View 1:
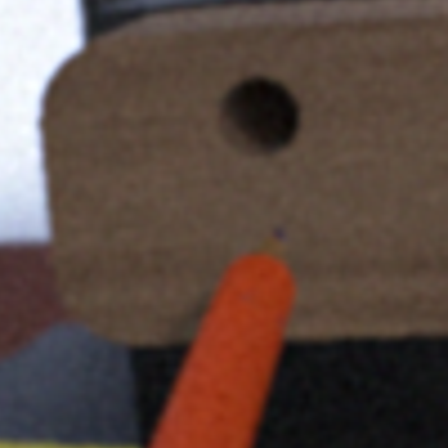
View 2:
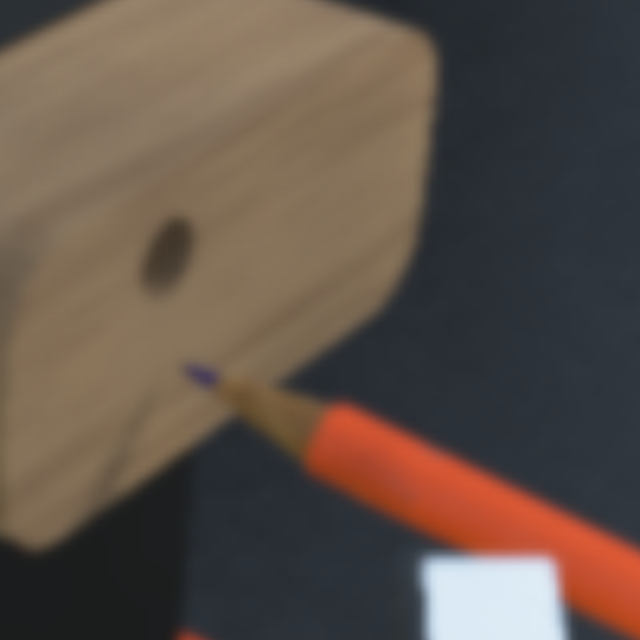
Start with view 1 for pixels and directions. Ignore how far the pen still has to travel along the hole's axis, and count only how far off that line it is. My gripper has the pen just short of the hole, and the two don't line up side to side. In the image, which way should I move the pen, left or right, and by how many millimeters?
Left, 2 mm
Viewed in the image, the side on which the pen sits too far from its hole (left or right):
Right
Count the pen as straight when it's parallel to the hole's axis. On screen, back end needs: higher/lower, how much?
Higher, 5.8°
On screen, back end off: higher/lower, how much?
Lower, 5.8°
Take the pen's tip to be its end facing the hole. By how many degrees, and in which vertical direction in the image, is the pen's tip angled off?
5.8° up
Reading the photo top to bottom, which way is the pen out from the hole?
Toward the bottom
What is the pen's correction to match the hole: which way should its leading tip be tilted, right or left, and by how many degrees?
Right, 2.4 degrees
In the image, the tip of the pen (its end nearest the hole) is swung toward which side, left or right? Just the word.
left
